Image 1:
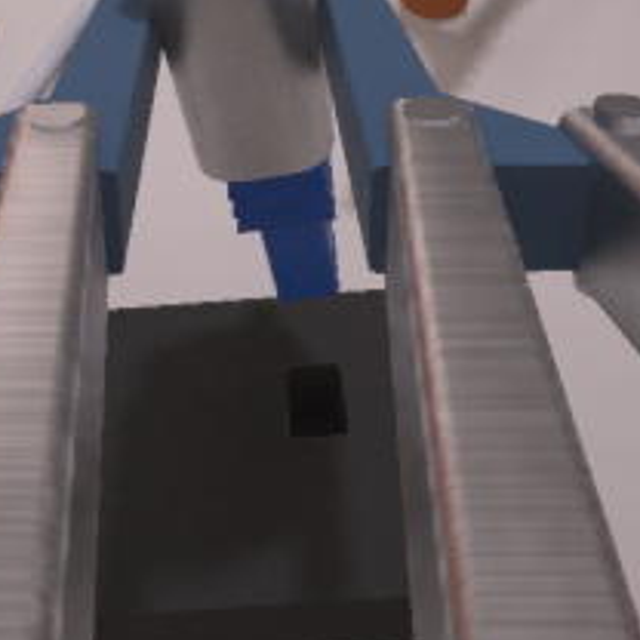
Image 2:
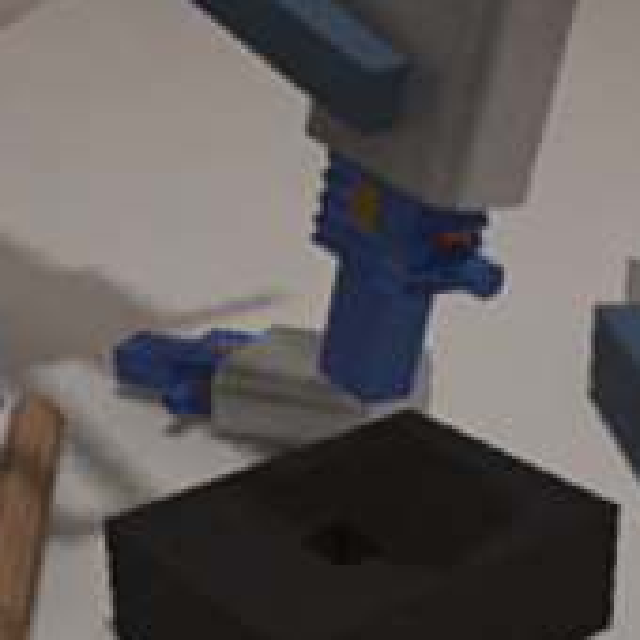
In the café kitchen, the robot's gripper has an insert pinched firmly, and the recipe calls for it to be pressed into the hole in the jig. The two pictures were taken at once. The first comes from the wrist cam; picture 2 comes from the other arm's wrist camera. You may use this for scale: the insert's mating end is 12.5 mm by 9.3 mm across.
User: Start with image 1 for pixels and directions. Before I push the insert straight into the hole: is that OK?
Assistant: No. Tilt the insert's back end 8° right and 9° towards the camera, pivoting on its tip. Roll it 2° counterclockwise, as seen from its back end. Shift the insert 0.0006 m right and 0.0055 m towards the camera. Then push it straight in.
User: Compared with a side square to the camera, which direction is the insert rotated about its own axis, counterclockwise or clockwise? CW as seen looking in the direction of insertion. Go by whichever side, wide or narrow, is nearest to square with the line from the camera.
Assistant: clockwise
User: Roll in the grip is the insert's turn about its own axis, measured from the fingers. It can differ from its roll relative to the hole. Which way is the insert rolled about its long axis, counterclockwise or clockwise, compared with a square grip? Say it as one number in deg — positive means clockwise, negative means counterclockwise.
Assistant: 1
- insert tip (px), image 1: (307, 268)
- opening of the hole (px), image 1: (315, 398)
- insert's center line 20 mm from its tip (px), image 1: (283, 169)
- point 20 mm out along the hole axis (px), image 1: (313, 332)
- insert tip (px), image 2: (363, 383)
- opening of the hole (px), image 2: (342, 541)
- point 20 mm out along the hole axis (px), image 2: (339, 426)
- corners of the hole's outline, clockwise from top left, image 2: (293, 535), (339, 516), (391, 546), (344, 566)
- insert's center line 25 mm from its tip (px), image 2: (398, 223)
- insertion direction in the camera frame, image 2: [0.05, 0.91, 0.42]
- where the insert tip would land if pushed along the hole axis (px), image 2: (365, 554)
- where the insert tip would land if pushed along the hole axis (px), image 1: (311, 368)
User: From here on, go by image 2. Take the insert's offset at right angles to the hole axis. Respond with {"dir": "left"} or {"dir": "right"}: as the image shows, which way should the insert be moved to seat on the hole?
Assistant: {"dir": "left"}
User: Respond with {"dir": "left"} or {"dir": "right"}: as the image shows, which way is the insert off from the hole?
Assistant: {"dir": "right"}
